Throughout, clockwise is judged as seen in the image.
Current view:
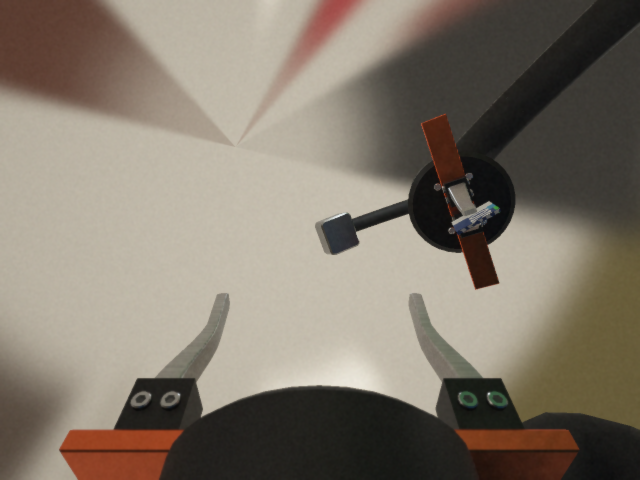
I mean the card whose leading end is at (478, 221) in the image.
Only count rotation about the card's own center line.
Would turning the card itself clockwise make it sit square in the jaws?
yes
